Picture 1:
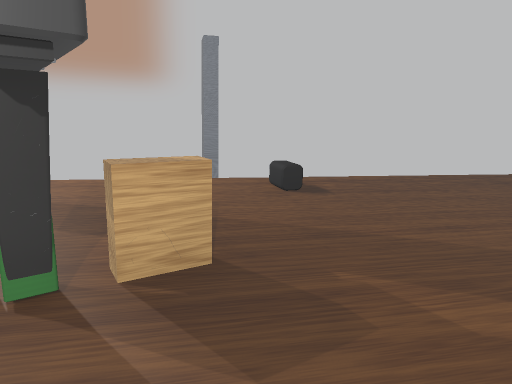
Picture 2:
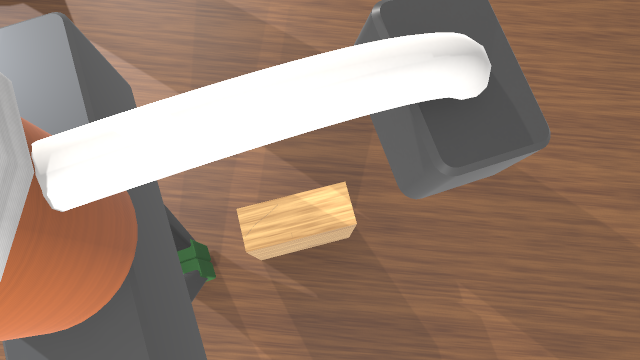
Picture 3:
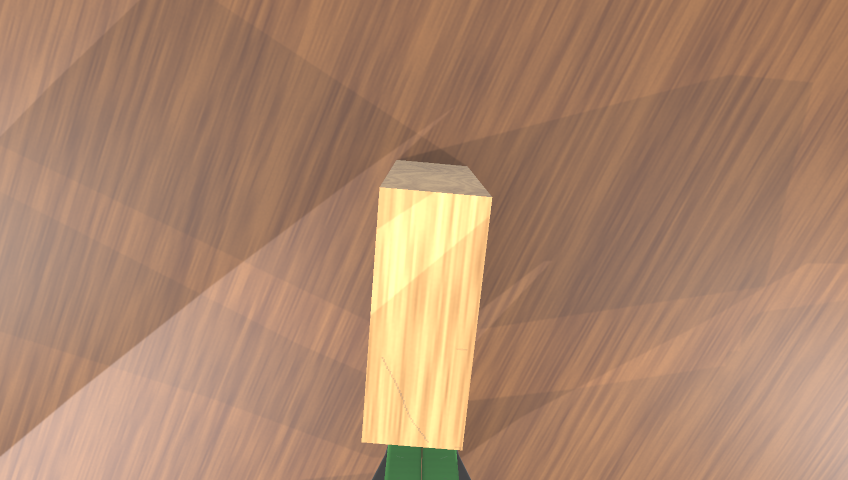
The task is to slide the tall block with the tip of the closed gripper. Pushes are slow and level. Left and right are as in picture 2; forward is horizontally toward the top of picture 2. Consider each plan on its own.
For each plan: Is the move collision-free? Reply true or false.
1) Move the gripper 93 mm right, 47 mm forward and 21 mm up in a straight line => false
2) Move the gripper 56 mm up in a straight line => true
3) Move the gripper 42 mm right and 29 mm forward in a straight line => false
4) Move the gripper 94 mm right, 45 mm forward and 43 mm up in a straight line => false
